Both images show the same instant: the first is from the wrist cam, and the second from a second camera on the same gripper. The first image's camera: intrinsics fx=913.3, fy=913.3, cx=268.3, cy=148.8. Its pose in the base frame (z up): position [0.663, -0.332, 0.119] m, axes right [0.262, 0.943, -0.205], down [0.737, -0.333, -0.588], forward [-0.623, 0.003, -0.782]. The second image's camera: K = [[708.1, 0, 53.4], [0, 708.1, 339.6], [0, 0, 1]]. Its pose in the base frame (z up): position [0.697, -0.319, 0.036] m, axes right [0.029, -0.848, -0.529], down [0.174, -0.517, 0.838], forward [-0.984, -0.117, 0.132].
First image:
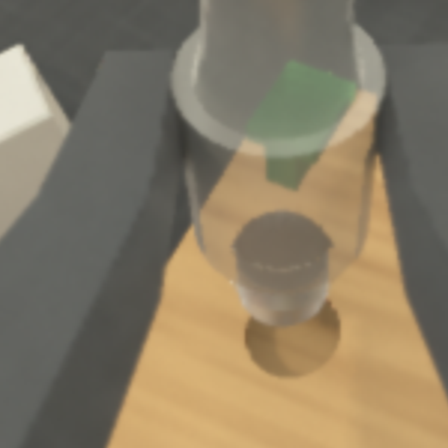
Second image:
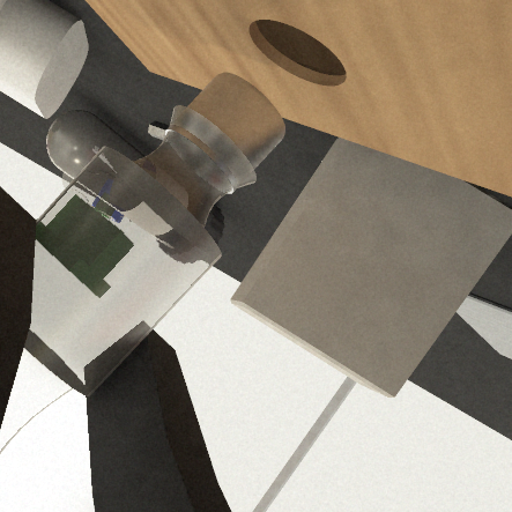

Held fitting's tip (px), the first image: (282, 288)
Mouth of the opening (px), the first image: (292, 331)
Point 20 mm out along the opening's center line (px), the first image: (263, 263)
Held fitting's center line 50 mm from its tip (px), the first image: (277, 24)
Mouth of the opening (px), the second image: (296, 53)
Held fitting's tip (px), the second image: (251, 104)
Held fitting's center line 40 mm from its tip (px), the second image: (48, 325)
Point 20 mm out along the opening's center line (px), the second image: (209, 189)
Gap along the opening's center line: 7.4 mm
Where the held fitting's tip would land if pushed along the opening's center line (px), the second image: (283, 55)
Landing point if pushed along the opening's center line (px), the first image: (292, 312)
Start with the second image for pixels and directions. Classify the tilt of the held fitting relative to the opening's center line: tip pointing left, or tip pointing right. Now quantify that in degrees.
Right, 10 degrees
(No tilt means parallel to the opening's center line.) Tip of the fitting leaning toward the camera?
No
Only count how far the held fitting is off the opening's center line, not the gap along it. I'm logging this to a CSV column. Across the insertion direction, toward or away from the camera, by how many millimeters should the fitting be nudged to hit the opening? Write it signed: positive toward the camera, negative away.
2.7
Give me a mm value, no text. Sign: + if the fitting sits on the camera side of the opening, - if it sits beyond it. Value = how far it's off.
-2.7
